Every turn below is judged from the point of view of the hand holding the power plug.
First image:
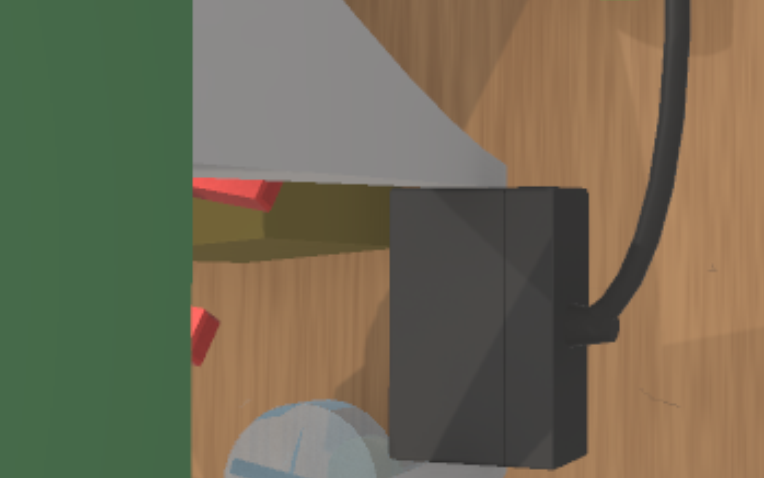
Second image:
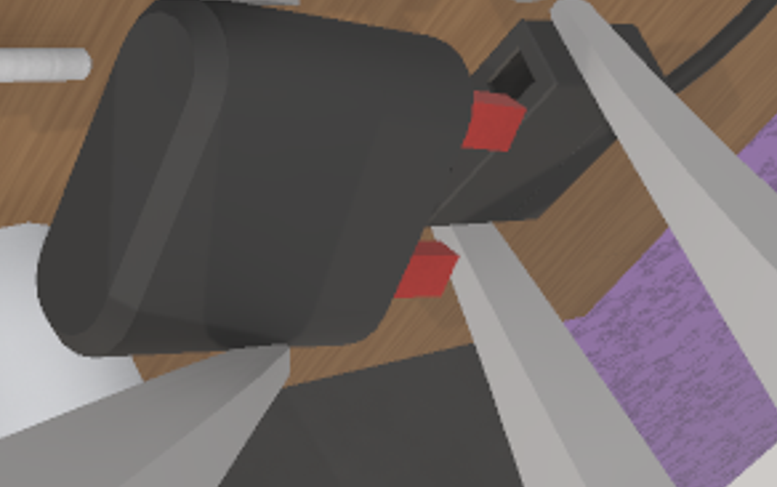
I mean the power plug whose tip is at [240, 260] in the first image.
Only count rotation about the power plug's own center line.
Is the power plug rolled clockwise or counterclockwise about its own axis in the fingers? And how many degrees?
Clockwise, 25 degrees

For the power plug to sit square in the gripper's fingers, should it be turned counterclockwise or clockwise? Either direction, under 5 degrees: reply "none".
Counterclockwise
